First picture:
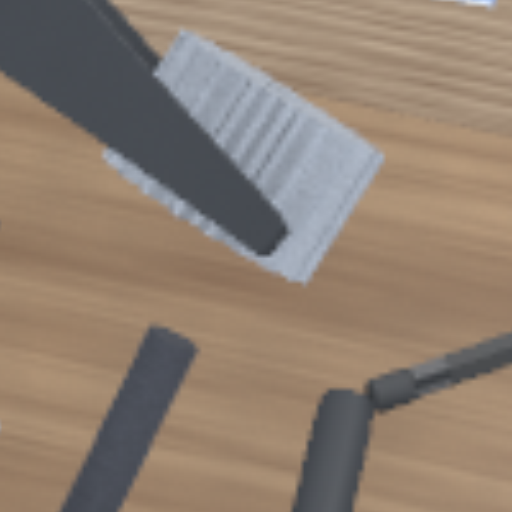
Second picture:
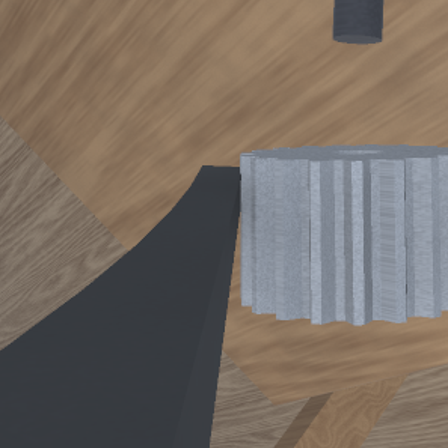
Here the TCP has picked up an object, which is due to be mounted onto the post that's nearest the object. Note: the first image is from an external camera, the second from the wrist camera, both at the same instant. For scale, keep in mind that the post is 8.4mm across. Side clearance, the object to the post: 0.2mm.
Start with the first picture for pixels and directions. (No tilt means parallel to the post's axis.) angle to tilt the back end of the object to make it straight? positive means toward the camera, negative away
+5°

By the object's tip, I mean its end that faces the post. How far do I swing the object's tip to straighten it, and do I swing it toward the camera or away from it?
5°, away from the camera

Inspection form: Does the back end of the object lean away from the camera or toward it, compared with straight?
The back end leans 5° away from the camera.

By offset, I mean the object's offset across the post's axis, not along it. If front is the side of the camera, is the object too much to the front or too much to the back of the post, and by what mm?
Too much to the front, 0.8 mm.

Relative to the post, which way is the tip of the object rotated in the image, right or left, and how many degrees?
Left, 6 degrees

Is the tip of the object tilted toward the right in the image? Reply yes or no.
no

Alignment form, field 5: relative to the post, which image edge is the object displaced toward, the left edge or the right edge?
Left edge

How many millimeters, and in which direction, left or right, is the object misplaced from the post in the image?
3.7 mm, left

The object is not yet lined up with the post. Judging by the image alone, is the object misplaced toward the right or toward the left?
Toward the left
